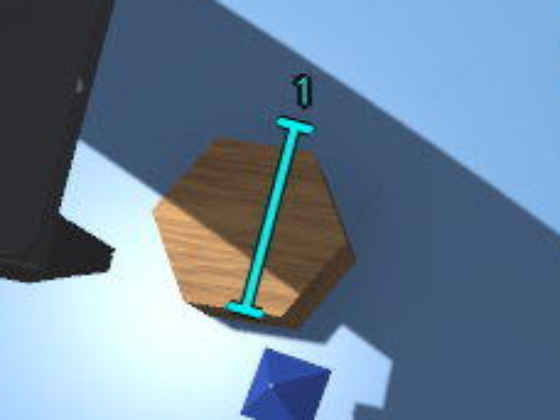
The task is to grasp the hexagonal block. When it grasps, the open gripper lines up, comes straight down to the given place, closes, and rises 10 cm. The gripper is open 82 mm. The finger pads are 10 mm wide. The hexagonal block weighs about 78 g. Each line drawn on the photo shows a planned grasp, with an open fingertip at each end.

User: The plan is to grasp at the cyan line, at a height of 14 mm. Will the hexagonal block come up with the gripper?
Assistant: No.
